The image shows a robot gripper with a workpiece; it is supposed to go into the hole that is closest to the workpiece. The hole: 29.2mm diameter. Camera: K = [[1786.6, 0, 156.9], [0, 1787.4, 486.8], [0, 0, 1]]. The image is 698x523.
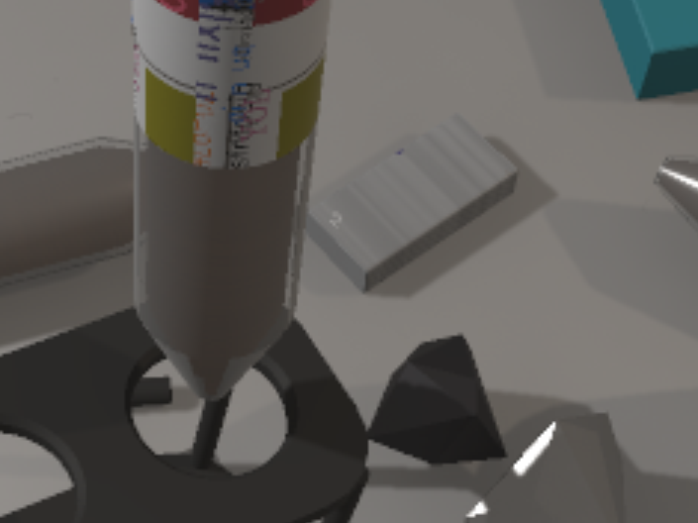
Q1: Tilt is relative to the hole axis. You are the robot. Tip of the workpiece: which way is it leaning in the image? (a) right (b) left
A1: a
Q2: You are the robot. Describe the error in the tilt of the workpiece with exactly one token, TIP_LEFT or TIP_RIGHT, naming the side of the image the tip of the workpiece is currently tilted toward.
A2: TIP_RIGHT
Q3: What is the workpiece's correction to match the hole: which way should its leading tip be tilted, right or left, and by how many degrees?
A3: Left, 7 degrees
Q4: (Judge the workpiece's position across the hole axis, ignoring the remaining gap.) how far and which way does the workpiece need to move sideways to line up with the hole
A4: 1 mm right
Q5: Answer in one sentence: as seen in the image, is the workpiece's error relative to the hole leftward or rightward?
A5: Its error is leftward.
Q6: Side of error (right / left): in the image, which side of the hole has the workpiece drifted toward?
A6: Left
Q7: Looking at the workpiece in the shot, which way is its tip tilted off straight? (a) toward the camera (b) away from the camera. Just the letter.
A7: a
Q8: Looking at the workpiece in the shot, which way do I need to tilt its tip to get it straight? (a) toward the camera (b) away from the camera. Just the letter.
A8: b
